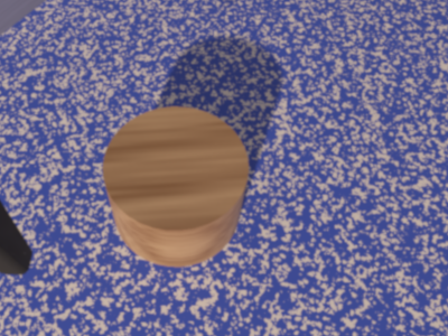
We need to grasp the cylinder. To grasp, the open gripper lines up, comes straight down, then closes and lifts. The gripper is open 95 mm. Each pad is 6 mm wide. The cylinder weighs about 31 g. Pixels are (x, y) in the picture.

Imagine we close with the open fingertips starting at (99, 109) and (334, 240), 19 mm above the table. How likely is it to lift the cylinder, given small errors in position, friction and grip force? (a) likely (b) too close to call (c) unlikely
b
